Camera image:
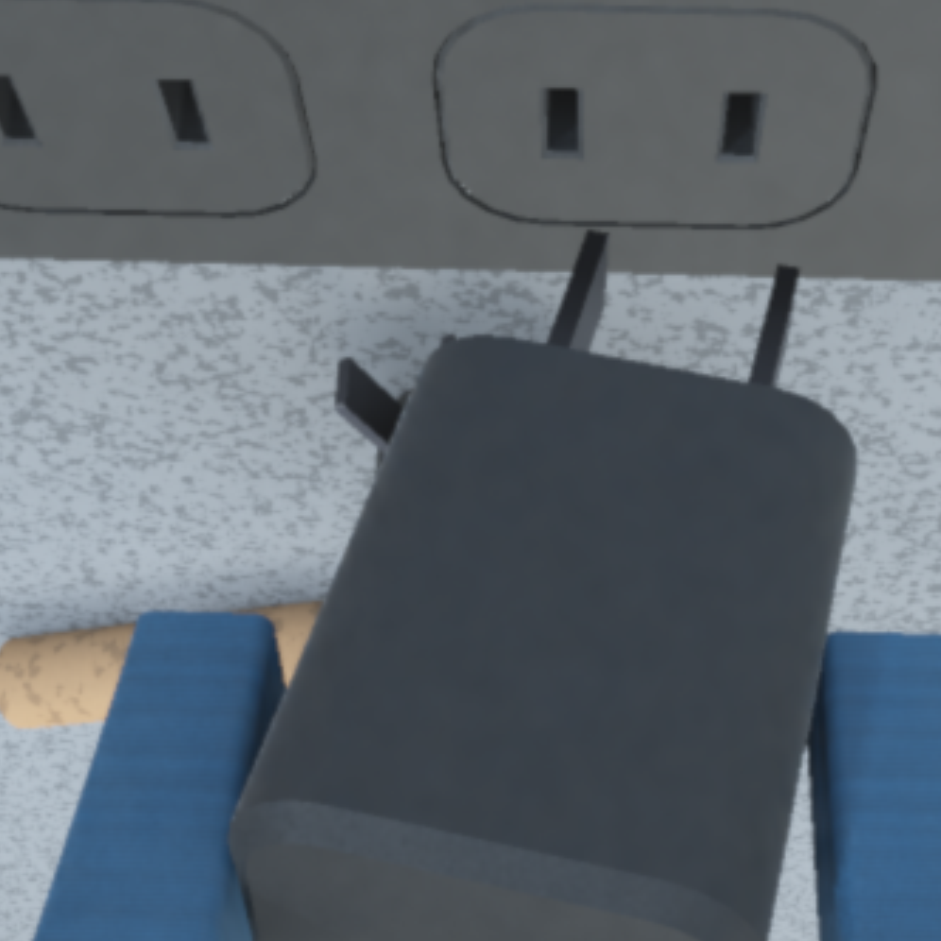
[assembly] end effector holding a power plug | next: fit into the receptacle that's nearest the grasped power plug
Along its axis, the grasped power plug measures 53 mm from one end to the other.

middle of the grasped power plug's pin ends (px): (690, 281)
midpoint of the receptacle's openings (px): (651, 126)
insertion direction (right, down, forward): [0.03, -0.92, 0.38]
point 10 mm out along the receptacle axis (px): (649, 245)
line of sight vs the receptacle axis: 52°
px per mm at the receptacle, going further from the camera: 8.9
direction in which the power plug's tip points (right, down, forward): [0.23, -0.76, 0.61]
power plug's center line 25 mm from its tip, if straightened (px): (687, 628)
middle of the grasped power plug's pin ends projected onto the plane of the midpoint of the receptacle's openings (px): (691, 104)

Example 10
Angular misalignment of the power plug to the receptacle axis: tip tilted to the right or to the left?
right

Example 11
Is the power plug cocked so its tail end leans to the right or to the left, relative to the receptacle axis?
left

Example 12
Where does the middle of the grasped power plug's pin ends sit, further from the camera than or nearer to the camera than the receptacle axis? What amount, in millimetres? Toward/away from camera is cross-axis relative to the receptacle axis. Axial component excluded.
2 mm nearer

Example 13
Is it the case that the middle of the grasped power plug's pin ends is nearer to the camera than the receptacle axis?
yes

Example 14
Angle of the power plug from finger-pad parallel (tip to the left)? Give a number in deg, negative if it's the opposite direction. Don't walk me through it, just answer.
-11

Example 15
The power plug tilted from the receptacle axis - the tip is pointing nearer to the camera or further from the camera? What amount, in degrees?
17° further

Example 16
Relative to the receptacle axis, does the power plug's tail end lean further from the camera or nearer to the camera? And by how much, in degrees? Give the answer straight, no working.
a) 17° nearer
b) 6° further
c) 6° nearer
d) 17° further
a
